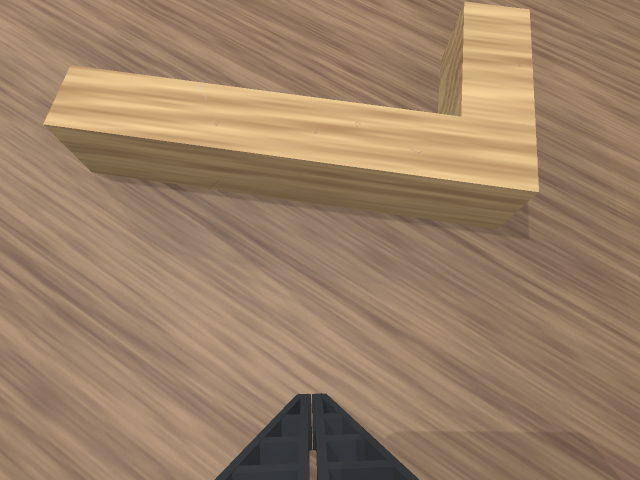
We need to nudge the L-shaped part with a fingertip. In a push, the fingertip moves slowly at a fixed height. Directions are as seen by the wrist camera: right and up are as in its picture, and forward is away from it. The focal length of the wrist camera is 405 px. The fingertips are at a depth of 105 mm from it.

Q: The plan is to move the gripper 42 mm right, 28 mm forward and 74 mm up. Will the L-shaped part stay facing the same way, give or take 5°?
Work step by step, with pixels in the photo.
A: The push goes from (311, 402) to (439, 143).
In the photo, it goes mostly up.
The center of mass is at (344, 134). Projected to the push's height, it's at (342, 150).
The push's line passes right of the center of mass.
Pushing up, right of the center of mass, turns it counterclockwise.
Answer: No

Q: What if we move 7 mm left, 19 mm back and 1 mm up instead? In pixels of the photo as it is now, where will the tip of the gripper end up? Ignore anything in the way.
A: (276, 435)

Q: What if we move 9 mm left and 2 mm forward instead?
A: (279, 400)
